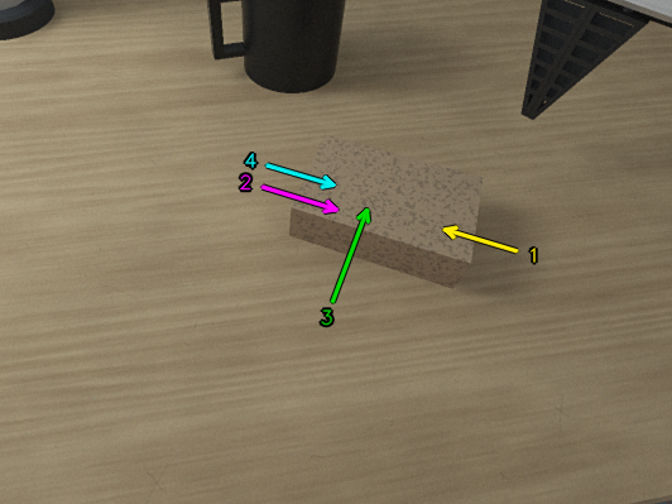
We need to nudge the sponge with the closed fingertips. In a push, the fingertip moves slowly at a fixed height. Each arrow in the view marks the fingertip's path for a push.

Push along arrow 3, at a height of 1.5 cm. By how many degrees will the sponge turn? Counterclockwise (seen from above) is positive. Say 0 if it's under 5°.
-22
